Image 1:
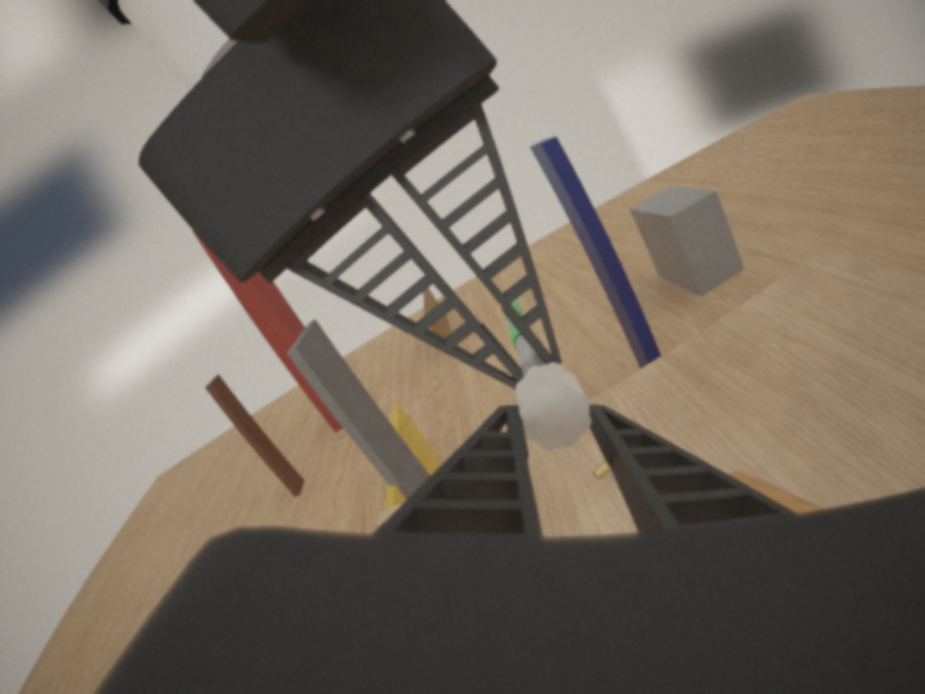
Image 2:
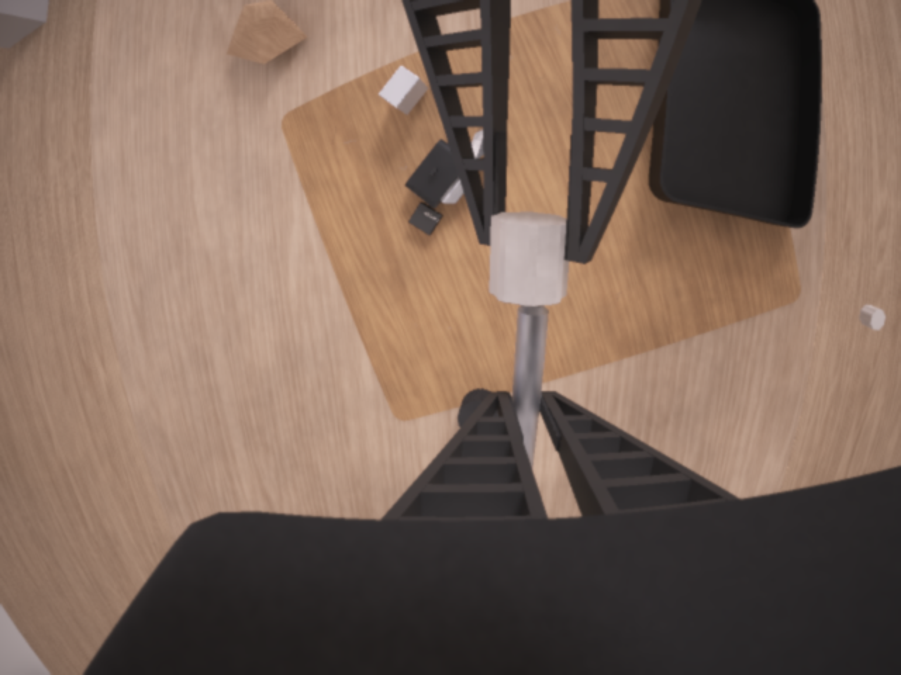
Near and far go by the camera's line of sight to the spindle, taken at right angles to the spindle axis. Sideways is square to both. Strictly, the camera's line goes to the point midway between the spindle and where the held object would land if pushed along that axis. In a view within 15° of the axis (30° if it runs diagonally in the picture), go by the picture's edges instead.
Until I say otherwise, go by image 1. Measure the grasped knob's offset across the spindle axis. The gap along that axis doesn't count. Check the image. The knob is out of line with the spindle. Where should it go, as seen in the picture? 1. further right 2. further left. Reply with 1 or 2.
2
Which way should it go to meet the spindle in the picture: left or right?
Left
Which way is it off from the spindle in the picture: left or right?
Right
